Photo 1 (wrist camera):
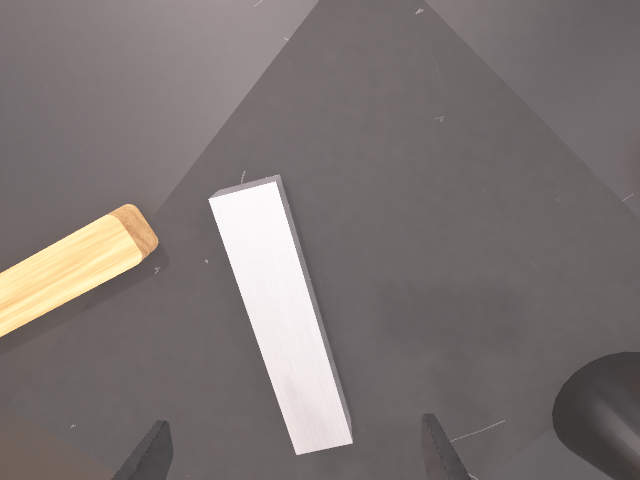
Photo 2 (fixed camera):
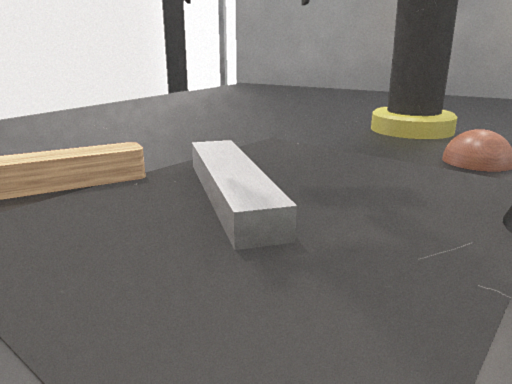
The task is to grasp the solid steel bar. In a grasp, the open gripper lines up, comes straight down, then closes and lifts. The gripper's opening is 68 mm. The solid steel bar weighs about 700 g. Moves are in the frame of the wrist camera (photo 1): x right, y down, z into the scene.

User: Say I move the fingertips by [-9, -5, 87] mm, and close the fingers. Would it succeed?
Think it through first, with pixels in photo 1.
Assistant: Open fingertips: [212, 345] and [358, 341]
Their height above the table: 31 mm
Way in: clear.
Between the pads: nothing. They close 12 mm short of it.
Answer: No.

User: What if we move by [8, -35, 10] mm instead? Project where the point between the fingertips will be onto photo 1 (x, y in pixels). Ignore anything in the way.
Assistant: [325, 301]

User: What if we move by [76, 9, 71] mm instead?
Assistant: [480, 384]

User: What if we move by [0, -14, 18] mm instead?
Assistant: [298, 365]
